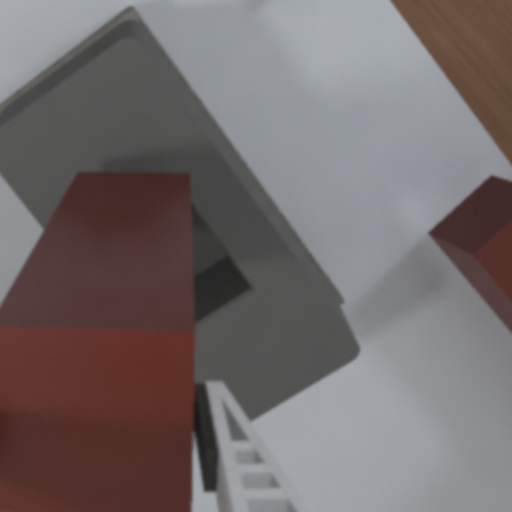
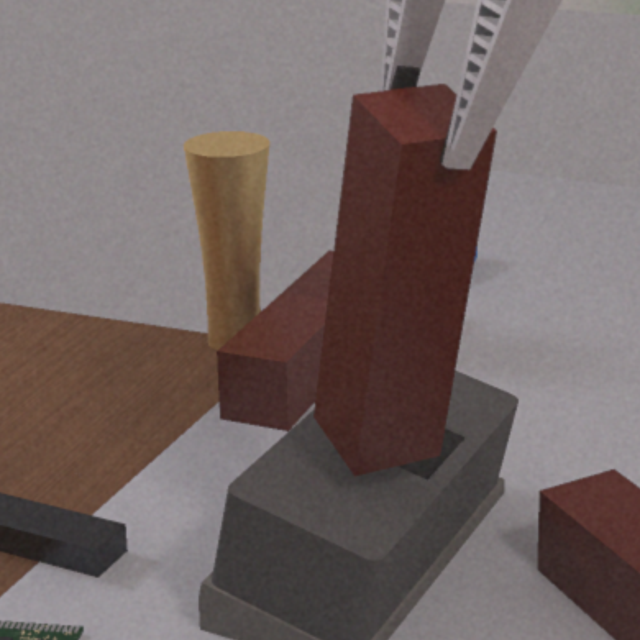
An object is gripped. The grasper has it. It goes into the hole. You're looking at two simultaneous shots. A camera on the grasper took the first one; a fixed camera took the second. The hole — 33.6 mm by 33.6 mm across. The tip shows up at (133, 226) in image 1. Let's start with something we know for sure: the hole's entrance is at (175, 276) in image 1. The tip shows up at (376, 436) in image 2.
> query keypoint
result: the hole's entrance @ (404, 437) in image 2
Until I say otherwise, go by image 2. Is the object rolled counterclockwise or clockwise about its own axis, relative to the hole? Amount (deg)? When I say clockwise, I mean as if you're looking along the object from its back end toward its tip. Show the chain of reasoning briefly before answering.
Across its tip, its midline runs from (333, 446) to (417, 426)
Matched to the hole, that would run from (354, 461) to (397, 411)
So it's rolled about 36° clockwise
Final answer: 36° clockwise
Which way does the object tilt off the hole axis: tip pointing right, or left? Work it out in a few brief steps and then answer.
Tip at (376, 436)
50 mm back along its center line: (394, 313)
If it were straight, that would be at (404, 307)
The difference has a component of 8.6 px left
At about 3.11 px/mm, that's 8.6 / 3.11 = 2.8 mm
Its back end leans asin(2.8 / 50) = 3° that way, so its tip points right
Final answer: right
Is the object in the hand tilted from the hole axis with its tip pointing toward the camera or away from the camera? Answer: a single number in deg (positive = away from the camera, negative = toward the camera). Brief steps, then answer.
Tip at (376, 436)
50 mm back along its center line: (394, 313)
If it were straight, that would be at (404, 307)
The difference has a component of 7.4 px toward the camera
At about 1.49 px/mm, that's 7.4 / 1.49 = 5.0 mm
Its back end leans asin(5.0 / 50) = 6° that way, so its tip points away from the camera
Final answer: 6
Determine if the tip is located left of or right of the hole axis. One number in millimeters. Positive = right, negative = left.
-9.7
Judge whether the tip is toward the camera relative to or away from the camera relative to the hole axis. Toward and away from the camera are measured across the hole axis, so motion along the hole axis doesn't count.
toward
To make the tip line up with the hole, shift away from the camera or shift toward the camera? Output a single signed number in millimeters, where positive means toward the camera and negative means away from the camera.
-22.5
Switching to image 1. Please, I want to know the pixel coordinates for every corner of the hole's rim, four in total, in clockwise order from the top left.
(98, 264), (189, 204), (252, 288), (162, 345)
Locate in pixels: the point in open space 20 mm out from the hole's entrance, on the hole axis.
(178, 305)
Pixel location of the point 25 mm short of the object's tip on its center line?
(128, 251)
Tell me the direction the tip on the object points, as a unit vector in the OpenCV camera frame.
[0.10, -0.18, 0.98]
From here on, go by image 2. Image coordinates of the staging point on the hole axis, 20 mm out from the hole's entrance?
(415, 389)
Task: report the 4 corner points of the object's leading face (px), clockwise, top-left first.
(313, 417), (396, 398), (440, 455), (354, 476)
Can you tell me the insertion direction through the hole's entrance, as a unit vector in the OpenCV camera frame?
[-0.18, 0.90, 0.40]
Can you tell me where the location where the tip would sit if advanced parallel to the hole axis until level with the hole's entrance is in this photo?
(369, 466)
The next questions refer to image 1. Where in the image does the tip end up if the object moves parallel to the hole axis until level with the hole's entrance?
(133, 212)
